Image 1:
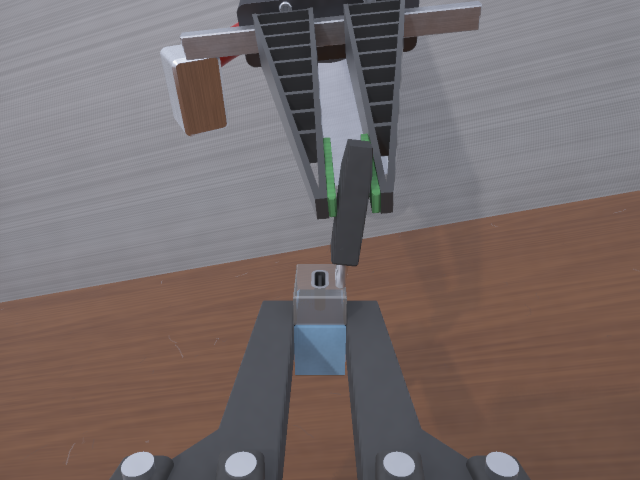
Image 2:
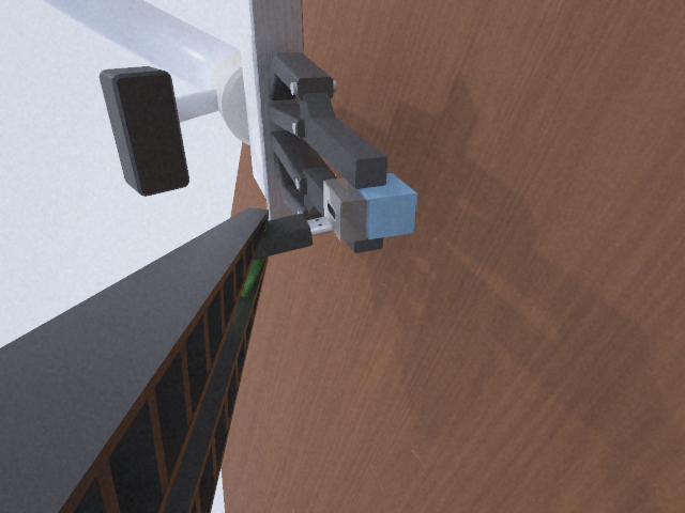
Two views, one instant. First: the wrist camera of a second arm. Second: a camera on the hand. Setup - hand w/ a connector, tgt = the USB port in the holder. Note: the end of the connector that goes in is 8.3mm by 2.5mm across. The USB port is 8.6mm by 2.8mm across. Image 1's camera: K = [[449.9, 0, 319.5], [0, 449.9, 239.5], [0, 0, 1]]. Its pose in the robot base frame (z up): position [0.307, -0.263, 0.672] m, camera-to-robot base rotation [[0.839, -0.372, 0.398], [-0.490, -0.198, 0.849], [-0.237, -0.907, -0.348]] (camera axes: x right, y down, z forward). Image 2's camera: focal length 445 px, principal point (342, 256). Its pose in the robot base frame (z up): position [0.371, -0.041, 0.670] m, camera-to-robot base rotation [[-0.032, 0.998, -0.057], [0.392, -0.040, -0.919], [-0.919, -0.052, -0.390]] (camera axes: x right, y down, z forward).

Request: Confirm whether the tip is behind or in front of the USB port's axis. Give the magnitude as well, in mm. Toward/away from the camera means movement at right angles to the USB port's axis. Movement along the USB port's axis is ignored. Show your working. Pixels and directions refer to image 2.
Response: Image 2: tip at (329, 223), USB port at (331, 210)
Image 1: tip at (339, 281), USB port at (320, 278)
Let g be the gap along the axis, d the offset away from image 2's camera, and s the offset downward in image 2
s ≈ 3.8 mm
In image 2 it looks 1.2 mm out along the axis: 0.97 g + 0.25 d = 1.2
In image 1 it looks -0.6 mm out along the axis: 0.89 g - 0.42 d + 0.2 s = -0.6
Solving: g = 0.3 mm, d = 3.8 mm
=> behind, 3.8 mm
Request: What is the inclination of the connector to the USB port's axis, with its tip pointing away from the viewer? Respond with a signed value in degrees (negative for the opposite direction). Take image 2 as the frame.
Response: -3
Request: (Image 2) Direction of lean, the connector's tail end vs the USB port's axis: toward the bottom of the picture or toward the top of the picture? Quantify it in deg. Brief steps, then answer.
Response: Tip at (329, 223)
20 mm back along its center line: (266, 238)
If it were straight, that would be at (265, 232)
The difference has a component of 6.6 px toward the bottom of the picture
At about 3.32 px/mm, that's 6.6 / 3.32 = 2.0 mm
Its tail end leans asin(2.0 / 20) = 6° that way, so its tip points toward the top of the picture
=> down, 6°
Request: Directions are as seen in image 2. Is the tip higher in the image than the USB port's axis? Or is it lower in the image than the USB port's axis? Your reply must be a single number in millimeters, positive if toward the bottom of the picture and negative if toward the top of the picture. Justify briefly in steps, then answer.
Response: Tip at (329, 223), USB port at (331, 210)
Gap along the axis ≈ 0.3 mm
Pushed straight in, it lands at (330, 223)
Its miss has a component of 12.5 px toward the bottom of the picture
Scale that way ≈ 3.26 px/mm
Offset = 12.5 / 3.26 = 3.8 mm
=> 3.8
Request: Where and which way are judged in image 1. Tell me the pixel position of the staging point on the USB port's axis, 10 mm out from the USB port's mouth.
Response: (320, 243)
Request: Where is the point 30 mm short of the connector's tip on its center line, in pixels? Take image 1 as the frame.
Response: (356, 166)
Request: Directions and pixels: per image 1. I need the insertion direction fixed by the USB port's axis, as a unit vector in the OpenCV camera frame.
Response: [0.00, 0.92, 0.38]
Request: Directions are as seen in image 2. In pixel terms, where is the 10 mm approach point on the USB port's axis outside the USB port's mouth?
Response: (299, 214)
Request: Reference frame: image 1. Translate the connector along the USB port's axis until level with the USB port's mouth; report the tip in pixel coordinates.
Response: (339, 282)
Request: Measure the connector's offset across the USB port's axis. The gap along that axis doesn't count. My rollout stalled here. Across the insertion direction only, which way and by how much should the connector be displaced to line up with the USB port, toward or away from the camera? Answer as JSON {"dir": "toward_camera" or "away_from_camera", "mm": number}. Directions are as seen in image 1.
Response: {"dir": "away_from_camera", "mm": 1.7}
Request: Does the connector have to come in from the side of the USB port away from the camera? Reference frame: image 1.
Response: No
